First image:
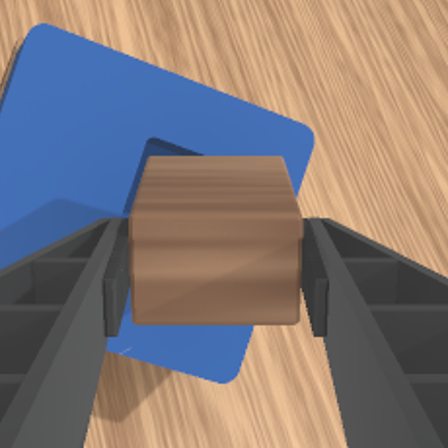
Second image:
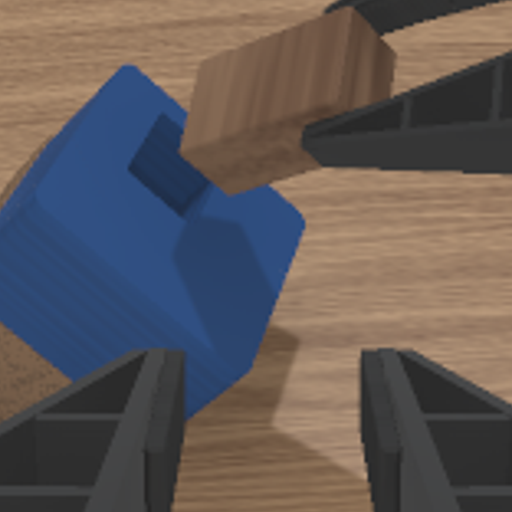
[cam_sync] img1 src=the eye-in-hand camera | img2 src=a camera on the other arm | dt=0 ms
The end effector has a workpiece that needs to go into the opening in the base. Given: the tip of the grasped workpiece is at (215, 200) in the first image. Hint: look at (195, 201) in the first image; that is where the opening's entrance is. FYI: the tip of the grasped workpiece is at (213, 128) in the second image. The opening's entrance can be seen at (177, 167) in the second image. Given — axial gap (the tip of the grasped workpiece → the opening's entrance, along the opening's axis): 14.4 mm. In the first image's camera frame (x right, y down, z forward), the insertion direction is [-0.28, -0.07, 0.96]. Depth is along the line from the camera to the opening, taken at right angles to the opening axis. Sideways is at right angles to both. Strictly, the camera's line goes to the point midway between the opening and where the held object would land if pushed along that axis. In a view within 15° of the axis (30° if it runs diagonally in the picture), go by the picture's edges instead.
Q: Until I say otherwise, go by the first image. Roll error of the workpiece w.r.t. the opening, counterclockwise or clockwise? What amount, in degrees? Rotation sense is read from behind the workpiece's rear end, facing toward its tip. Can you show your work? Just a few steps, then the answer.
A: Across its tip, its midline runs from (151, 200) to (279, 200)
Matched to the opening, that would run from (155, 177) to (274, 222)
So it's rolled about 21° counterclockwise
Answer: counterclockwise, 21°
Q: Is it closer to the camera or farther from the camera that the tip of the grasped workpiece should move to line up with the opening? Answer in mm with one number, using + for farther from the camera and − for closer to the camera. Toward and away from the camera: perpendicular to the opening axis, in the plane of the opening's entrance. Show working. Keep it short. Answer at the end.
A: The first image: tip at (215, 200), opening at (195, 201)
The second image: tip at (213, 128), opening at (177, 167)
Let g be the gap along the axis, d the offset away from the first image's camera, and s the offset downward in the first image
s ≈ -0.9 mm
In the first image it looks 4.0 mm out along the axis: 0.26 g + 0.97 d + 0.01 s = 4.0
In the second image it looks 12.1 mm out along the axis: 0.84 g + 0.5 d + 0.2 s = 12.1
Solving: g = 14.5 mm, d = 0.3 mm
Answer: -0.3
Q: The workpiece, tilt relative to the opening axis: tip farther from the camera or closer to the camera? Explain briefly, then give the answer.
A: Tip at (215, 200)
30 mm back along its center line: (215, 246)
If it were straight, that would be at (265, 205)
The difference has a component of 40.5 px closer to the camera
At about 5.6 px/mm, that's 40.5 / 5.6 = 7.2 mm
Its rear end leans asin(7.2 / 30) = 14° that way, so its tip points farther from the camera
Answer: farther
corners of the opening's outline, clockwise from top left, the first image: (148, 134), (269, 179), (240, 266), (118, 225)
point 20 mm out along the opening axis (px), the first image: (221, 205)
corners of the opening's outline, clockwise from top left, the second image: (162, 110), (224, 165), (193, 228), (126, 169)
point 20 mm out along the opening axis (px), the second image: (231, 116)
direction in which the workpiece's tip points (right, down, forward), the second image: [-0.79, 0.16, 0.59]
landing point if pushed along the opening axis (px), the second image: (174, 165)
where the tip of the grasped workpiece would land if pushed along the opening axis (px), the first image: (197, 197)
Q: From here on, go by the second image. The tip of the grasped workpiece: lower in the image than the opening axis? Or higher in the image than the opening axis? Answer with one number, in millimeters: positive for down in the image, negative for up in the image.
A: -0.9
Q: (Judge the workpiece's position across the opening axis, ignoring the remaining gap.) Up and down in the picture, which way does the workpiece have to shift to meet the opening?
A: Down
